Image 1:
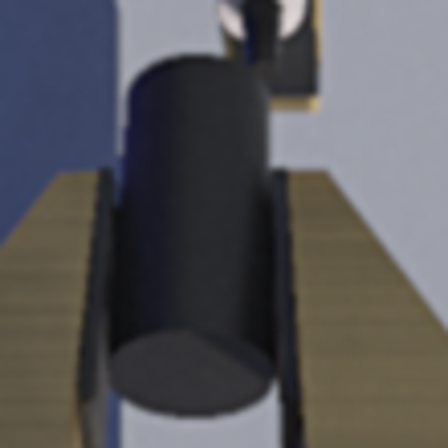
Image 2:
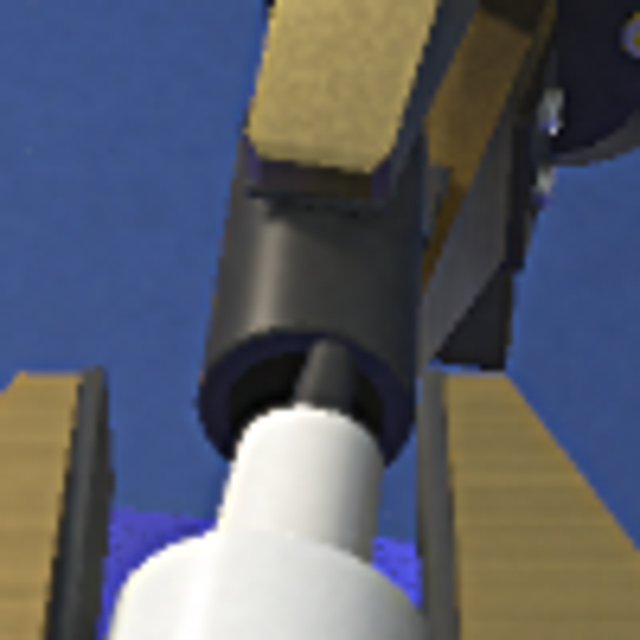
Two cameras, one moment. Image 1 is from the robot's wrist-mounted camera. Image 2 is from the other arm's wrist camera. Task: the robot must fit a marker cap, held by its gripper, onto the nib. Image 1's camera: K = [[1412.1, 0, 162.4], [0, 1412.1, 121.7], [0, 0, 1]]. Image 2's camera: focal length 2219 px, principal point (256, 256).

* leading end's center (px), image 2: (305, 412)
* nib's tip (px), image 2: (331, 358)
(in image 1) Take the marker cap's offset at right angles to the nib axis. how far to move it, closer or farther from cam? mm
closer, 2 mm
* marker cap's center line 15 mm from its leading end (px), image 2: (320, 267)
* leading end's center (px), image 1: (197, 100)
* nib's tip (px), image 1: (263, 71)
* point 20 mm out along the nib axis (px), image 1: (269, 230)
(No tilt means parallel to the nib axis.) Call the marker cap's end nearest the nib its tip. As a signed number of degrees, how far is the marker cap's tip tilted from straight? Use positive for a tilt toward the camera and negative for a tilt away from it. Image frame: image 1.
+4.0°
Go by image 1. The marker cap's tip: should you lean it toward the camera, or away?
away
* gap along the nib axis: 2 mm
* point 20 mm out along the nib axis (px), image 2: (370, 167)
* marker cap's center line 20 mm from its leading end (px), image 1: (193, 271)
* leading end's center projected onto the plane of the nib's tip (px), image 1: (197, 87)
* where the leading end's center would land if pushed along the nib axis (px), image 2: (301, 433)
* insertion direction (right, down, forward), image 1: [0.02, -0.70, 0.71]
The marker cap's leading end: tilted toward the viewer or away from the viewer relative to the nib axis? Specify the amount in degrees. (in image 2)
1.2 degrees toward
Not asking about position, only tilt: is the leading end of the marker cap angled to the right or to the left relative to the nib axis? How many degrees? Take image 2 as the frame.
3.9 degrees right
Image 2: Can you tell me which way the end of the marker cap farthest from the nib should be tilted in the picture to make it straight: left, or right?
Right
